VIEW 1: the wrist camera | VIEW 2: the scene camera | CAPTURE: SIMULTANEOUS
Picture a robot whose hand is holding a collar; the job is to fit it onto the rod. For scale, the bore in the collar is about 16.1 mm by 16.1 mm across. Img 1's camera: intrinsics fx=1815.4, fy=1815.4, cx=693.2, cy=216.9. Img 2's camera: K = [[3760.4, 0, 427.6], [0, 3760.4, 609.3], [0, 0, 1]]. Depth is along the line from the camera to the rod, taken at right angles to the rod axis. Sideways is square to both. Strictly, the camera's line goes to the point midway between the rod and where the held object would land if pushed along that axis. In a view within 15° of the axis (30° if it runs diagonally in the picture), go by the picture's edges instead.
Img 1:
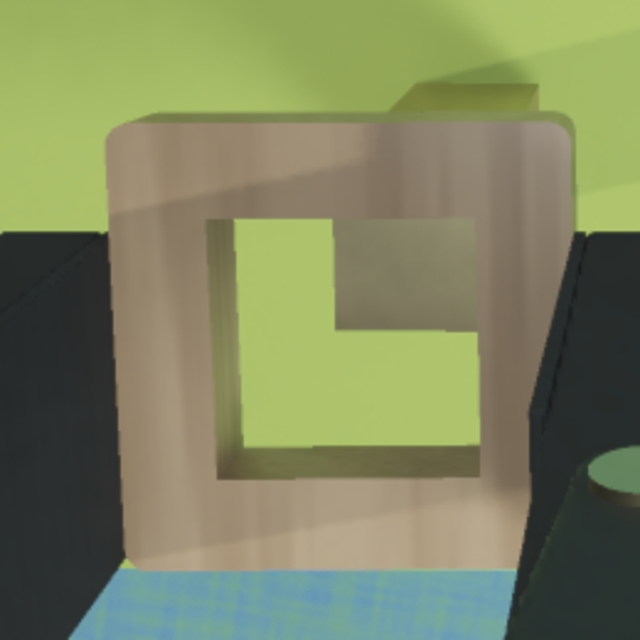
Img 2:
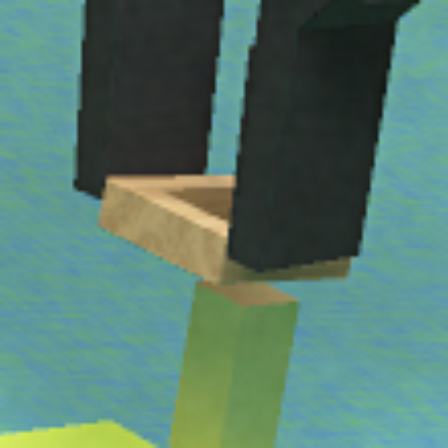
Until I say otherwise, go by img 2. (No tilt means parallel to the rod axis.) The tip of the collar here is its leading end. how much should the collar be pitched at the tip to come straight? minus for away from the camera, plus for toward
-2.0°
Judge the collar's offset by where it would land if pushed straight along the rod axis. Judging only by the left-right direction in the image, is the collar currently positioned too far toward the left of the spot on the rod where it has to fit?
Yes
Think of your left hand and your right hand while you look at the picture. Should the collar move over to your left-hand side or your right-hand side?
It should move over to the right-hand side.
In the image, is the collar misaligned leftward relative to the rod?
Yes
